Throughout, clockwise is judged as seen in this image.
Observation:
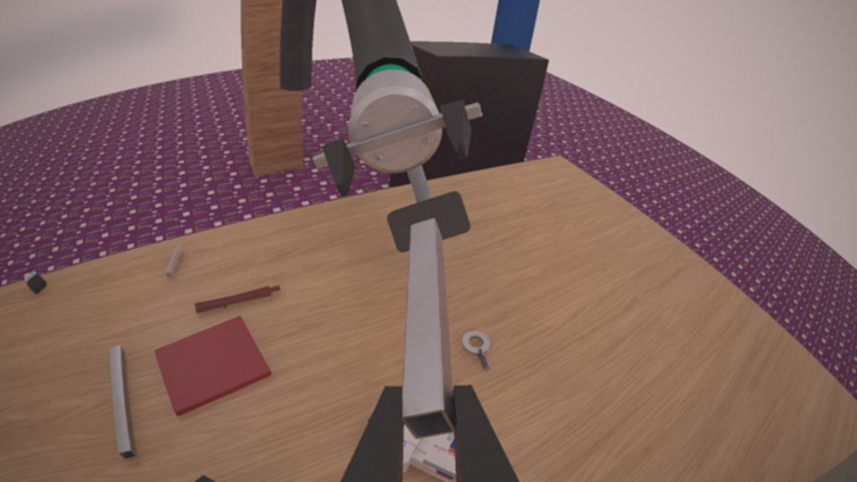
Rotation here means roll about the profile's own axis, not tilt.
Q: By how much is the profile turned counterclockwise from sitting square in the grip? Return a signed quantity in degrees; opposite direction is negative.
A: 19
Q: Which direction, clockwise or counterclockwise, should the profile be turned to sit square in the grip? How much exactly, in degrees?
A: 19 degrees clockwise
